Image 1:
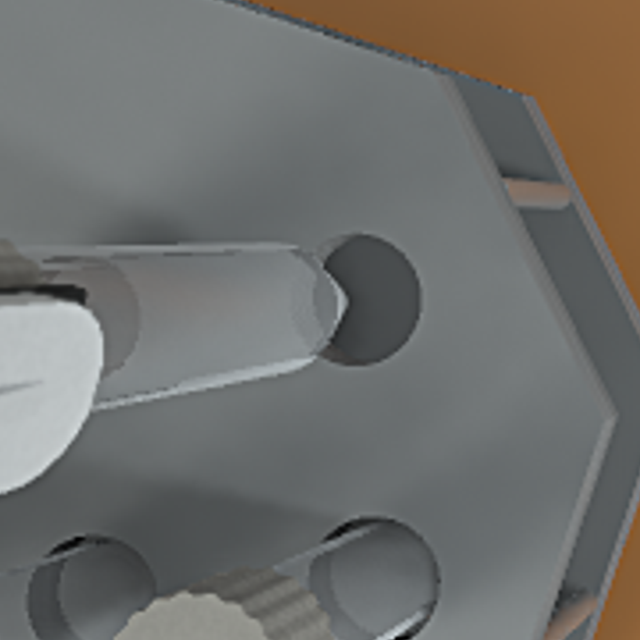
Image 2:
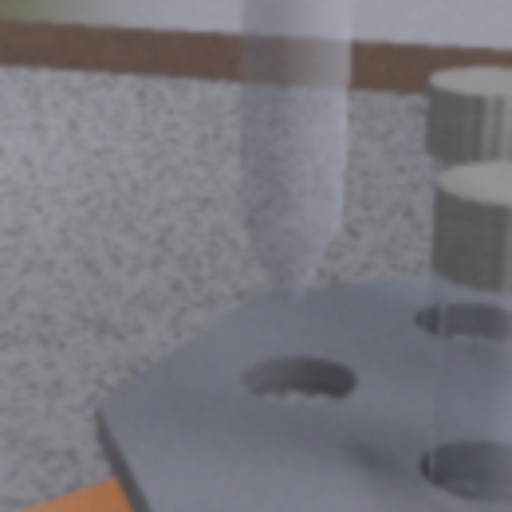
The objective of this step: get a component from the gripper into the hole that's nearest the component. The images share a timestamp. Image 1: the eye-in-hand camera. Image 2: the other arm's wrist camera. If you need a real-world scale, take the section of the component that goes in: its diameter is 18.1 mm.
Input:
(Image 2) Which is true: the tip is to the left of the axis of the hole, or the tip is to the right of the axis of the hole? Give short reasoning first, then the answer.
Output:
Tip at [287, 298], hole at [299, 379]
Gap along the axis ≈ 14.9 mm
Pushed straight in, it lands at [285, 373]
Its miss has a component of 14.4 px to the left
Scale that way ≈ 5.42 px/mm
Offset = 14.4 / 5.42 = 2.7 mm
Answer: left
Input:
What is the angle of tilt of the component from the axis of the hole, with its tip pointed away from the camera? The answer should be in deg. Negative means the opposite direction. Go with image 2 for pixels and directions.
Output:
0
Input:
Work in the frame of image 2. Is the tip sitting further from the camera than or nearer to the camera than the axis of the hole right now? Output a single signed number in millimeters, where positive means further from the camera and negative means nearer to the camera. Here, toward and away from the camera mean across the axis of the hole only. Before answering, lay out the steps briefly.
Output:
Image 2: tip at [287, 298], hole at [299, 379]
Image 1: tip at [331, 301], hole at [355, 299]
Let g be the gap along the axis, d the offset away from image 2's camera, and s the offset to the right in image 2
s ≈ -2.7 mm
In image 2 it looks 14.6 mm out along the axis: 0.91 g + 0.41 d = 14.6
In image 1 it looks 3.2 mm out along the axis: 0.44 g - 0.64 d + 0.63 s = 3.2
Solving: g = 14.9 mm, d = 2.6 mm
Answer: +2.6
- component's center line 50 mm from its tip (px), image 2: [296, 23]
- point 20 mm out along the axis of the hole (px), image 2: [303, 278]
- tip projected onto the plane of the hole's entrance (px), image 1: [378, 296]
